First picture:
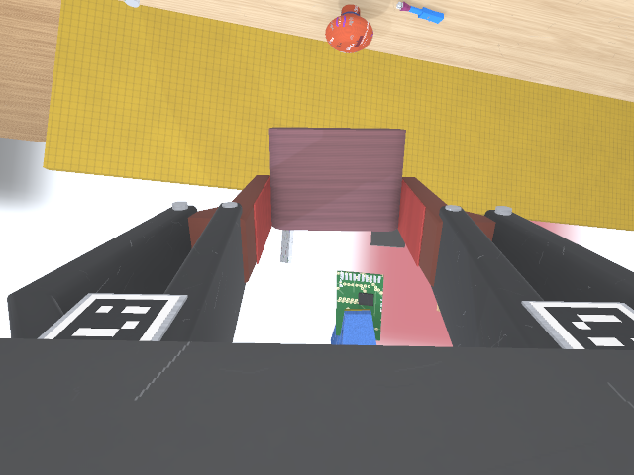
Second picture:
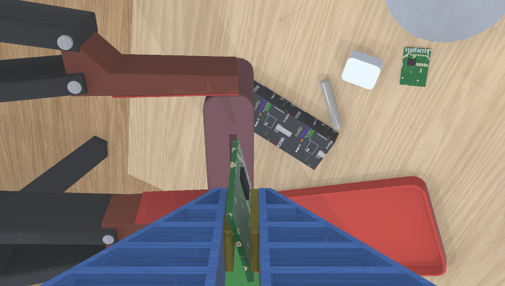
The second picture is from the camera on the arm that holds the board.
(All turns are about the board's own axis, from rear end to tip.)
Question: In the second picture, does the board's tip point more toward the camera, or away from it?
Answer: Away

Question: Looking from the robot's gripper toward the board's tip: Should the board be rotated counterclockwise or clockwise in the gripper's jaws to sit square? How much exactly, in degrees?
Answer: Clockwise, 13°

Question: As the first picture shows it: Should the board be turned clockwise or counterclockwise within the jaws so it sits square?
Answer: Counterclockwise

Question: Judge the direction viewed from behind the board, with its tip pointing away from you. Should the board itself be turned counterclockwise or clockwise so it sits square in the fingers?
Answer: Clockwise
